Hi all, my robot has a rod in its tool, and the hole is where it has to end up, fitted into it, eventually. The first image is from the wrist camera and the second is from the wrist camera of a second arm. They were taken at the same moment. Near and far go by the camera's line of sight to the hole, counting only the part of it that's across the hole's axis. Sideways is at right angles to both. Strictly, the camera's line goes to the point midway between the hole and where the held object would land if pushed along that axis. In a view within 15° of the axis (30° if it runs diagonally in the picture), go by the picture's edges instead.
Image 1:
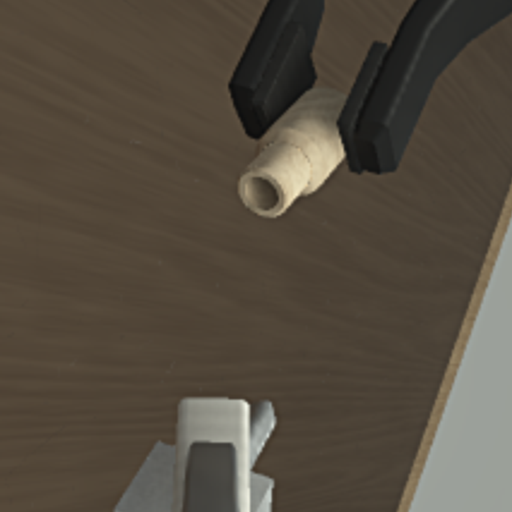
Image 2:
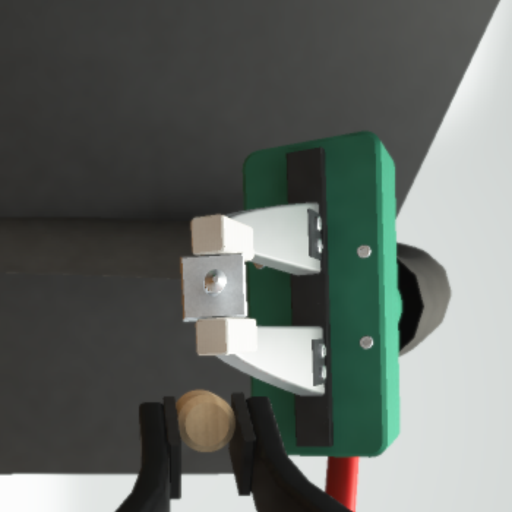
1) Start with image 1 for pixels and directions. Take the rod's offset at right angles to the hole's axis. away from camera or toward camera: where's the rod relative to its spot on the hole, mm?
away from camera, 23.1 mm

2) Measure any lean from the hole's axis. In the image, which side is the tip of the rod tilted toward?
Left

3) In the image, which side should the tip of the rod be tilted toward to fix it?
Right

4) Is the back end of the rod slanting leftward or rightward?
It slants rightward.

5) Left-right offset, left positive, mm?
-19.1 mm

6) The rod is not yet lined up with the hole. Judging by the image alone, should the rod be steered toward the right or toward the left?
Toward the left
